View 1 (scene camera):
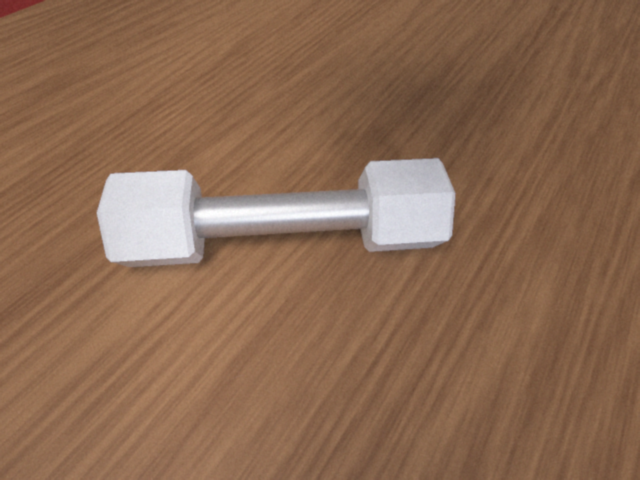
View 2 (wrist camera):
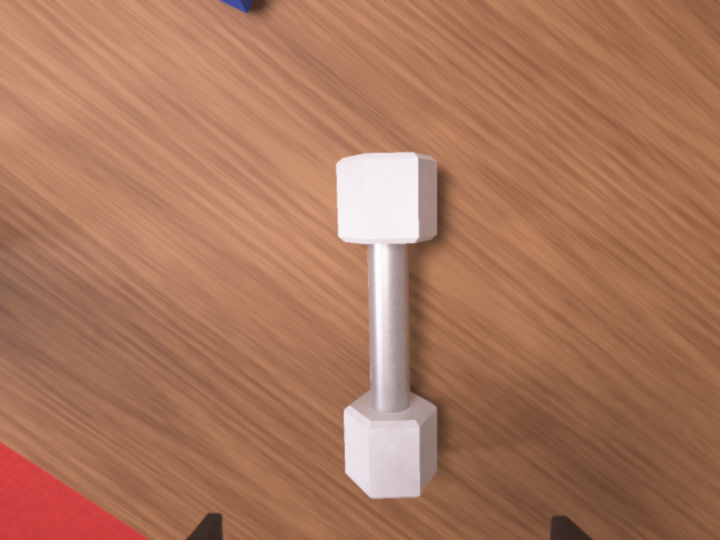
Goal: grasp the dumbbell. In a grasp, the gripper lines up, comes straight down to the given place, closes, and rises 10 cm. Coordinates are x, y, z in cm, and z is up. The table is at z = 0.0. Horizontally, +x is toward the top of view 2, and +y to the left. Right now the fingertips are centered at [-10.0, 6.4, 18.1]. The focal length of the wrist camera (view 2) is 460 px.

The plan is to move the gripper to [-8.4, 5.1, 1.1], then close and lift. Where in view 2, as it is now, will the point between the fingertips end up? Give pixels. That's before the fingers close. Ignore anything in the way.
[388, 316]

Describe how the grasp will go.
It's held firmly, and lifts cleanly.
